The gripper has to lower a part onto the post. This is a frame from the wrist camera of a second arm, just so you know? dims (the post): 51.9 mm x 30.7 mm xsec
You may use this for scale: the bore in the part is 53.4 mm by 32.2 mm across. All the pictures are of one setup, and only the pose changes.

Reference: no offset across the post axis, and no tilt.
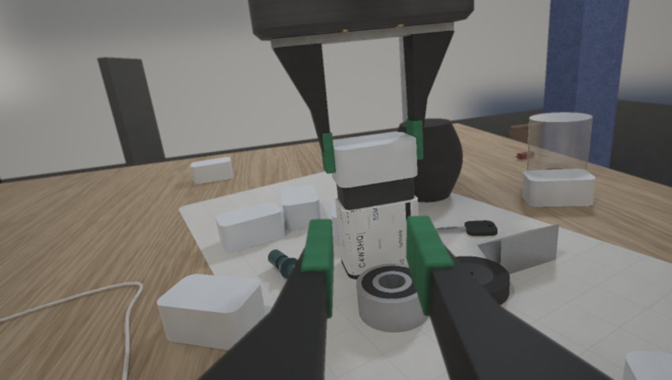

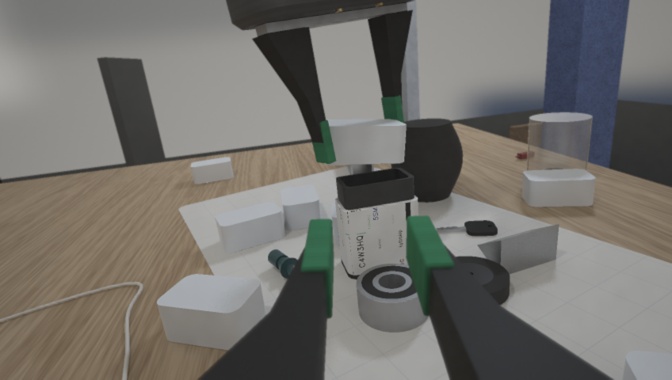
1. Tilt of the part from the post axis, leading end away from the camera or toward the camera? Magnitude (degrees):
2 deg toward

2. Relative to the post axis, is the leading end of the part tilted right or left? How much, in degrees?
6 deg left

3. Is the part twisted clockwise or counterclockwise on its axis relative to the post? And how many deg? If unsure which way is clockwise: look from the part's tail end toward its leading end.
3 deg clockwise

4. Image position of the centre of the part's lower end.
(360, 158)

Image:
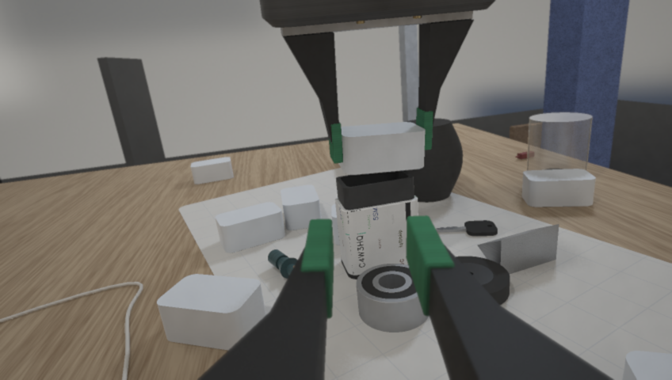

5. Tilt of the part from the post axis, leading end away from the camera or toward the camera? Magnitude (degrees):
2 deg away

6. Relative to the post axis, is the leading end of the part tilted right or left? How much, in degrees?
3 deg left

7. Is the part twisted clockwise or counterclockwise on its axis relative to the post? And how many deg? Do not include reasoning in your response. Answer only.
3 deg clockwise

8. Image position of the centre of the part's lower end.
(380, 164)

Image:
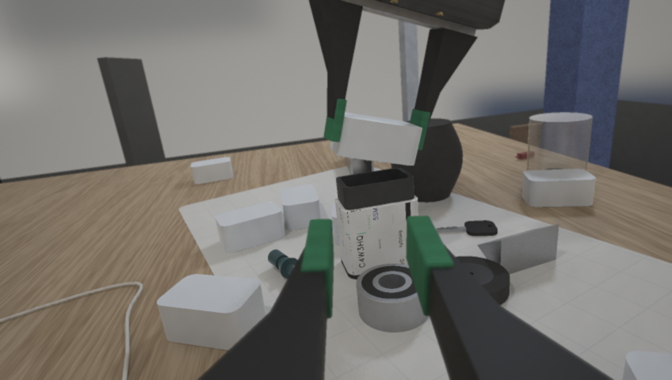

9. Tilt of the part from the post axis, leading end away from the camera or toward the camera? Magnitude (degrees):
4 deg toward

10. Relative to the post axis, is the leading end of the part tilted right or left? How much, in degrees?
15 deg left

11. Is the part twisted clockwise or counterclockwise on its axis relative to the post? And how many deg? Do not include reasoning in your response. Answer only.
1 deg clockwise

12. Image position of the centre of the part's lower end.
(371, 155)

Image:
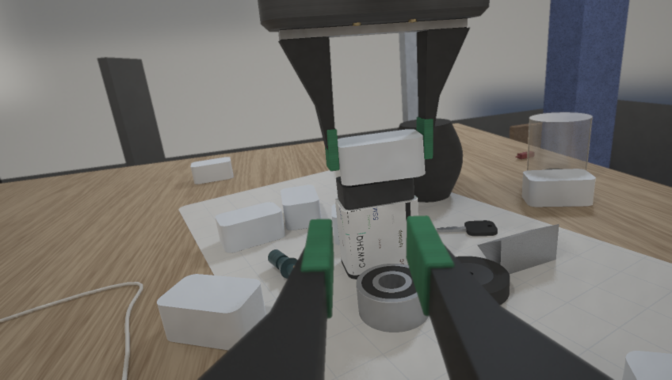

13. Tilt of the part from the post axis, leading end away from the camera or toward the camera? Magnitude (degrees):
1 deg toward

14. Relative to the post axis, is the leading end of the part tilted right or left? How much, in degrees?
2 deg right

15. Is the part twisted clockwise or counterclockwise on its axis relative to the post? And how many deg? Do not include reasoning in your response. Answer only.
11 deg clockwise

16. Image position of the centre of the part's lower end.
(381, 174)

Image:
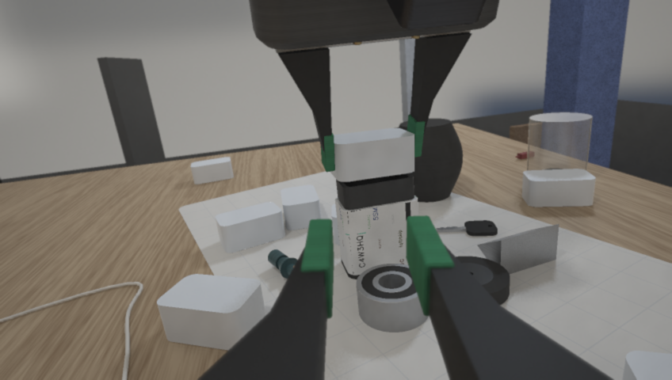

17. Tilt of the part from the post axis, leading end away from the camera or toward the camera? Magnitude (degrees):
0 deg

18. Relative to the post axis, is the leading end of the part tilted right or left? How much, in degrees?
2 deg left

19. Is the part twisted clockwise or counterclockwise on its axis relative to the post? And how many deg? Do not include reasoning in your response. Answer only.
2 deg counterclockwise

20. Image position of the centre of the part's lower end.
(371, 170)

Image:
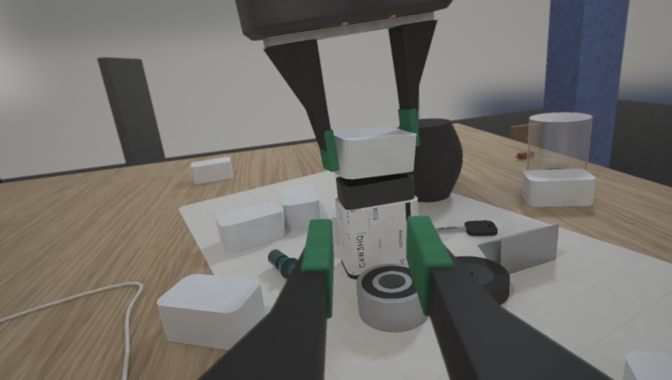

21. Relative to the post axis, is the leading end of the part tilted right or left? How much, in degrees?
7 deg left

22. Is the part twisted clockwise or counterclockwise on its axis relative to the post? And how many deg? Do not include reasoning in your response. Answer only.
14 deg counterclockwise

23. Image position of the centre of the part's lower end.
(370, 169)

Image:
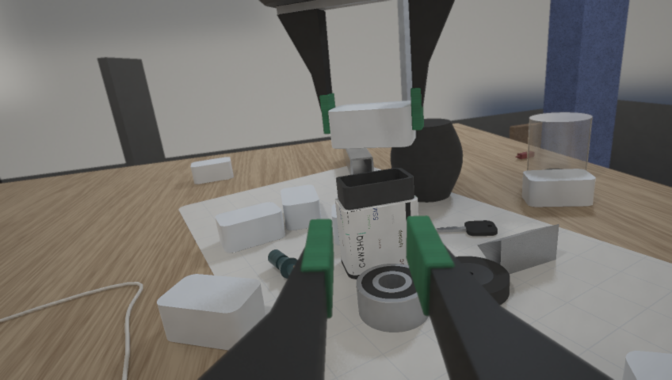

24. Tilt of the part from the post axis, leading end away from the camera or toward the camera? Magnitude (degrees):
0 deg

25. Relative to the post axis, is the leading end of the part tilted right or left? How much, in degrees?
0 deg

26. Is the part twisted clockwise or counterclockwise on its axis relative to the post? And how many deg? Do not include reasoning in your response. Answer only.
30 deg clockwise

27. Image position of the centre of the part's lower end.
(374, 142)
